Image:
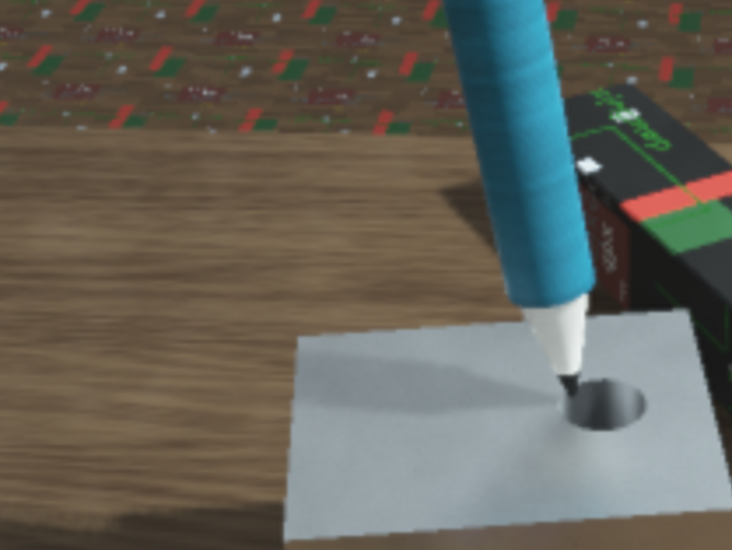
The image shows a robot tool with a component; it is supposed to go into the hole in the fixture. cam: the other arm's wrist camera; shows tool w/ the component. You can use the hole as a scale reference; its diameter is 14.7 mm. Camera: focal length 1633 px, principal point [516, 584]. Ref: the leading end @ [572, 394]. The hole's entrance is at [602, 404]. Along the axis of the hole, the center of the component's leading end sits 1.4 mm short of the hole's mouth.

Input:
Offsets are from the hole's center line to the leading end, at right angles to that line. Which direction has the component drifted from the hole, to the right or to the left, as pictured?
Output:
It has drifted to the left.
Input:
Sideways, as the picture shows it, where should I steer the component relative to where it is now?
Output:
Further right
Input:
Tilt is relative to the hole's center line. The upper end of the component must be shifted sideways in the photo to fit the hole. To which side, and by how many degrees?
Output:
Right, 9°
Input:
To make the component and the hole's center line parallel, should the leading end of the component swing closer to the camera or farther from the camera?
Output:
Farther
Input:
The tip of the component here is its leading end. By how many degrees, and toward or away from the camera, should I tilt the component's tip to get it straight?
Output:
6 degrees, away from the camera.
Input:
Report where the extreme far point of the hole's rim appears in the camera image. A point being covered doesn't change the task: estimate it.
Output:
[601, 379]
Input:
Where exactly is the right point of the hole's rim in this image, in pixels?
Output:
[646, 403]
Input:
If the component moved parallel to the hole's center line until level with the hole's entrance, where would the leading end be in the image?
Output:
[572, 401]
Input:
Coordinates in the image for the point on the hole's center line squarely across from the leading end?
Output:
[602, 397]
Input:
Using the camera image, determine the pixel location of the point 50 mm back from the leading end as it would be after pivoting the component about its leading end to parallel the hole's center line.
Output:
[565, 117]
